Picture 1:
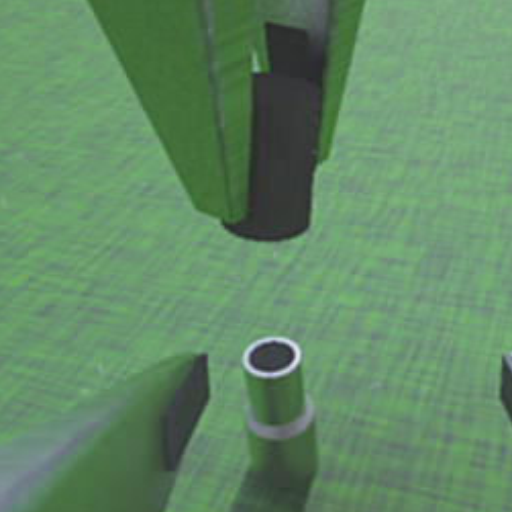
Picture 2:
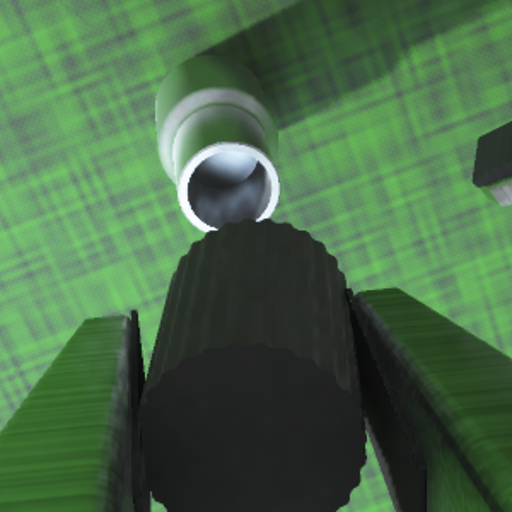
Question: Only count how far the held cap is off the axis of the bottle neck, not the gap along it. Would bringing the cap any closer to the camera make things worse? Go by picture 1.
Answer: Yes
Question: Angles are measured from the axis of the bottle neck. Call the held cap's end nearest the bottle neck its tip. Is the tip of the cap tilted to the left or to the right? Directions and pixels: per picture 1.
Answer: The tip is tilted to the left.
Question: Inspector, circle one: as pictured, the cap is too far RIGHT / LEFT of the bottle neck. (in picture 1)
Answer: Right
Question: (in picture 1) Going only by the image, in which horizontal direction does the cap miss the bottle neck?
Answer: Rightward
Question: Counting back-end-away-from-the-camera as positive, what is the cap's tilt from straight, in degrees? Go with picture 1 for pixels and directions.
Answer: 3.3 degrees
